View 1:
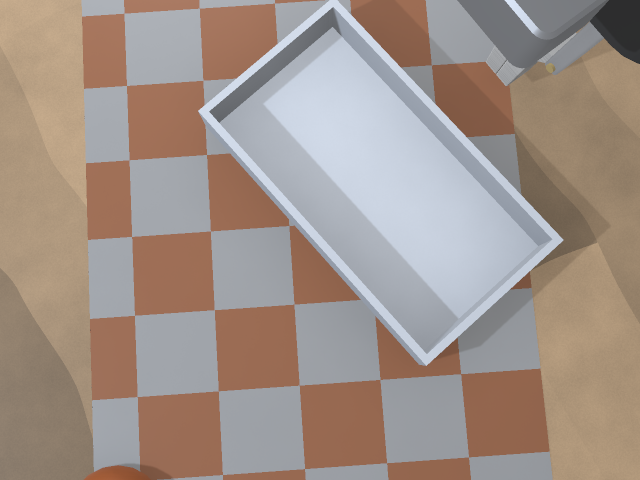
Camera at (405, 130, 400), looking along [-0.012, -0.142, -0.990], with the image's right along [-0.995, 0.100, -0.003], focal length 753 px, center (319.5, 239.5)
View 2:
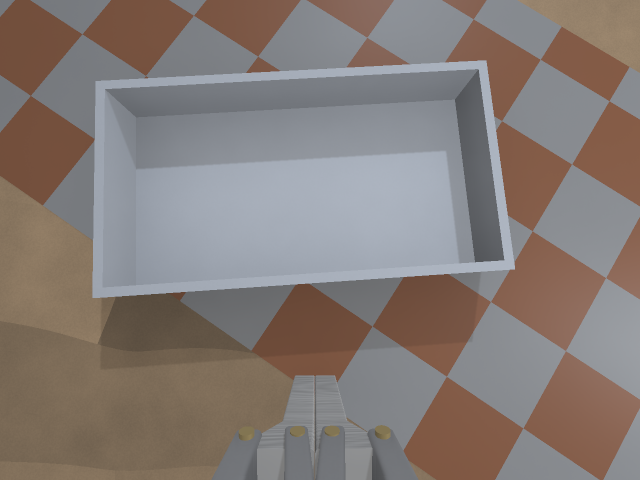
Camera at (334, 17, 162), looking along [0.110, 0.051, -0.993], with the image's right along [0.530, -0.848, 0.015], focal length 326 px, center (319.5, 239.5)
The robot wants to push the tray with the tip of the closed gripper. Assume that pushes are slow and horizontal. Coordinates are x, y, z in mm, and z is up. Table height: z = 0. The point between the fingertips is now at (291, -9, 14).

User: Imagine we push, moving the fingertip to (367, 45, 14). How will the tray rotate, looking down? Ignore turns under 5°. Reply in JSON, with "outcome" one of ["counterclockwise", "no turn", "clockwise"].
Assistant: {"outcome": "no turn"}

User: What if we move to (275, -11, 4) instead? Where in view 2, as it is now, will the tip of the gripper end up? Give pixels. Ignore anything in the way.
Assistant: (298, 421)
